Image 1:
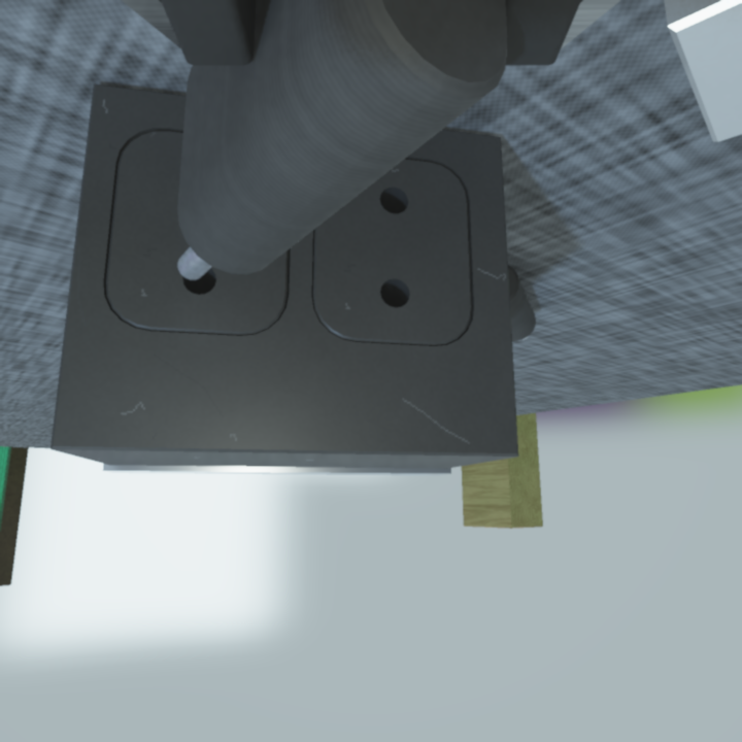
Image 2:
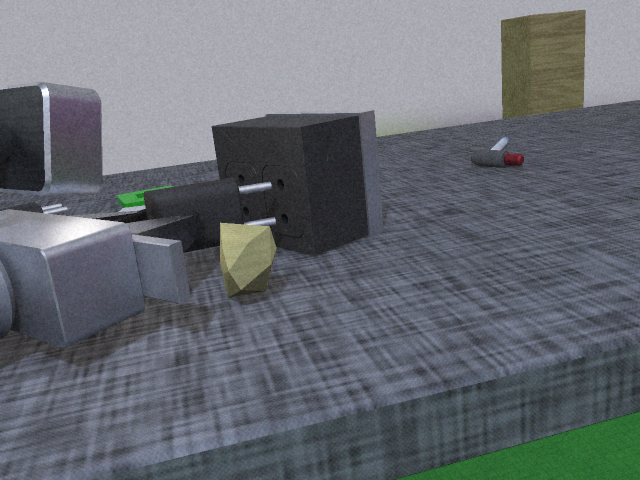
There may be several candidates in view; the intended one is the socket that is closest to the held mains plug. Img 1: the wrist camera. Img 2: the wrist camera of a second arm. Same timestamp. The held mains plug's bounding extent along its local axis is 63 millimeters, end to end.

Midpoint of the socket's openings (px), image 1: (202, 229)
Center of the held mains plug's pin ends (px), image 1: (194, 214)
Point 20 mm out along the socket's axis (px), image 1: (192, 167)
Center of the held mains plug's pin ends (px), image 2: (273, 203)
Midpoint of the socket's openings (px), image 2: (282, 201)
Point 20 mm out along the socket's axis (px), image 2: (252, 210)
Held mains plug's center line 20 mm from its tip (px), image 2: (236, 210)
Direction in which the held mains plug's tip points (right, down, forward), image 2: [0.93, -0.19, 0.32]
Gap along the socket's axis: 6.9 mm
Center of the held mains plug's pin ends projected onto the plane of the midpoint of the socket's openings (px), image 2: (283, 200)
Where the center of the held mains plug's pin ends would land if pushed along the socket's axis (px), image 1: (197, 232)

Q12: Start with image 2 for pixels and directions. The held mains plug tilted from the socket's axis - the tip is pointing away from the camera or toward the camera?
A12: Toward

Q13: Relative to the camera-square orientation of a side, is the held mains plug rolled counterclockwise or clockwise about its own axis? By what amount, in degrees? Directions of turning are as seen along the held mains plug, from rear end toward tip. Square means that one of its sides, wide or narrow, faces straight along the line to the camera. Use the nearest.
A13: 13° clockwise

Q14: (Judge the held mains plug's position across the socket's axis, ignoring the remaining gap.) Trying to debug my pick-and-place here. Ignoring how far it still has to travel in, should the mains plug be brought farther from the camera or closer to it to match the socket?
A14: Farther

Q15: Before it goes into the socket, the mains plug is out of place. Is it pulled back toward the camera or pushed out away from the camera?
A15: Pulled back

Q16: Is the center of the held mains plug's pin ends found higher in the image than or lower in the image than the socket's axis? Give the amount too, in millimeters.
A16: 0.5 mm higher

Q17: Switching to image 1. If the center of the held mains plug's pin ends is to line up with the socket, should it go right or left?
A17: Right

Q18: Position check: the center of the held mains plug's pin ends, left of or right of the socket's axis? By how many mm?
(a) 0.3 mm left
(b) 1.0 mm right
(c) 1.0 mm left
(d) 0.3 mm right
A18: c
